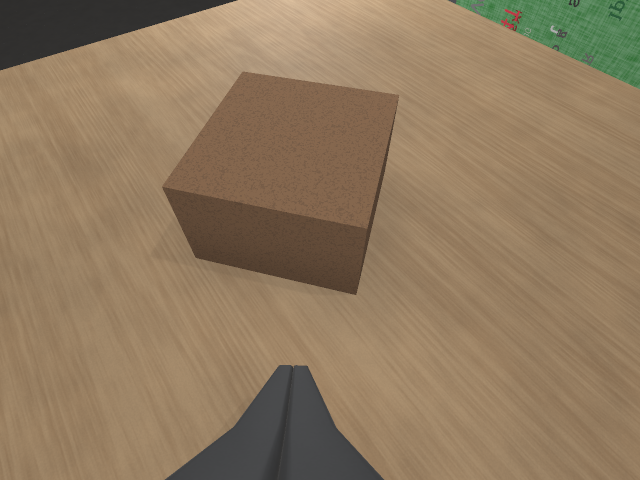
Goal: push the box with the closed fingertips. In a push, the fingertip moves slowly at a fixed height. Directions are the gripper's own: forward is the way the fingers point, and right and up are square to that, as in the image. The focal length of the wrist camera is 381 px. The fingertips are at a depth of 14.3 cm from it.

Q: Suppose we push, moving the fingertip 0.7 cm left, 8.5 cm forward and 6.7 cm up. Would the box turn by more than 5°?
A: No.

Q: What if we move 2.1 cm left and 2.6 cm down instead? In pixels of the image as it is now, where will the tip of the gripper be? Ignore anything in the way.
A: (241, 430)

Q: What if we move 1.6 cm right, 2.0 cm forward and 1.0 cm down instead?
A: (335, 365)

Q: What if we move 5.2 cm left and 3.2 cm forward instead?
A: (183, 330)

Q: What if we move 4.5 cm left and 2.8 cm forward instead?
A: (197, 334)
